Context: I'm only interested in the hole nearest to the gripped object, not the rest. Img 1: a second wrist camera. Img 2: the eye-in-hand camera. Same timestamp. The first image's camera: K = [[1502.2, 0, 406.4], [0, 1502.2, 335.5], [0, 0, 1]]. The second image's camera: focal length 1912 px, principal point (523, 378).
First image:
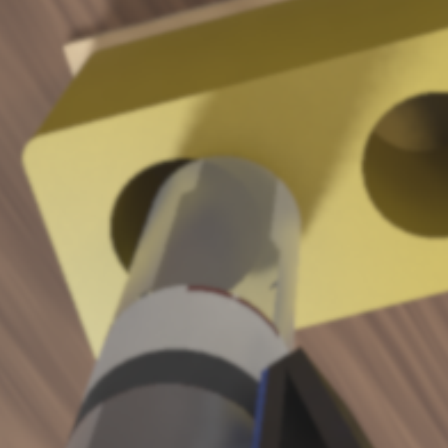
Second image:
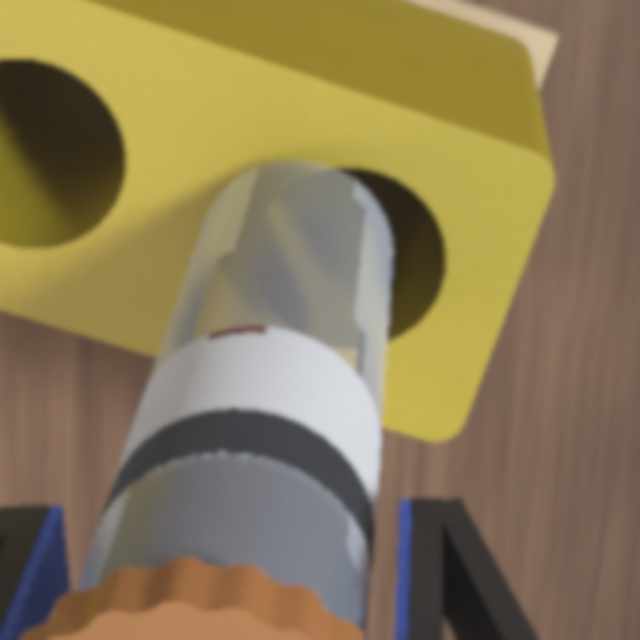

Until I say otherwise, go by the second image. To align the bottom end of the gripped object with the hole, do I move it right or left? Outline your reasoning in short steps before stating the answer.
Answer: Tip at (297, 248), hole at (350, 259)
Gap along the axis ≈ 1.9 mm
Pushed straight in, it lands at (298, 242)
Its miss has a component of 53.8 px left
Scale that way ≈ 9.62 px/mm
Offset = 53.8 / 9.62 = 5.6 mm
=> Right
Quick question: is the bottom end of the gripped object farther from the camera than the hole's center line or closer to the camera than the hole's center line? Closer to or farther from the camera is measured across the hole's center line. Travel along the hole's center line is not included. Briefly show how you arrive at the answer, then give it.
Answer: The second image: tip at (297, 248), hole at (350, 259)
The first image: tip at (226, 226), hole at (186, 231)
Let g be the gap along the axis, d the offset away from the second image's camera, and s the offset to the right in the second image
s ≈ -5.6 mm
In the second image it looks -0.5 mm out along the axis: 0.34 g + 0.94 d + 0.04 s = -0.5
In the first image it looks -2.1 mm out along the axis: 0.34 g - 0.71 d + 0.62 s = -2.1
Solving: g = 1.9 mm, d = -1.0 mm
=> Closer
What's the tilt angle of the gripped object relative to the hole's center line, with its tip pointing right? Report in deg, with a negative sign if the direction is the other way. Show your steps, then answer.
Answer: Tip at (297, 248)
50 mm back along its center line: (255, 457)
If it were straight, that would be at (255, 457)
The difference has a component of 0.0 px right
At about 12.7 px/mm, that's 0.0 / 12.7 = 0.0 mm
Its rear end leans asin(0.0 / 50) = 0° that way
=> 0
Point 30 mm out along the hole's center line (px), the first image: (161, 317)
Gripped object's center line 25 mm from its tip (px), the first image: (211, 296)
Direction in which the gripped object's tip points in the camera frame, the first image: [-0.04, -0.39, 0.92]
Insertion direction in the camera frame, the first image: [-0.04, -0.39, 0.92]
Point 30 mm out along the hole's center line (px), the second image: (336, 371)
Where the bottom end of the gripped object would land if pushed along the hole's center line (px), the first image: (227, 221)
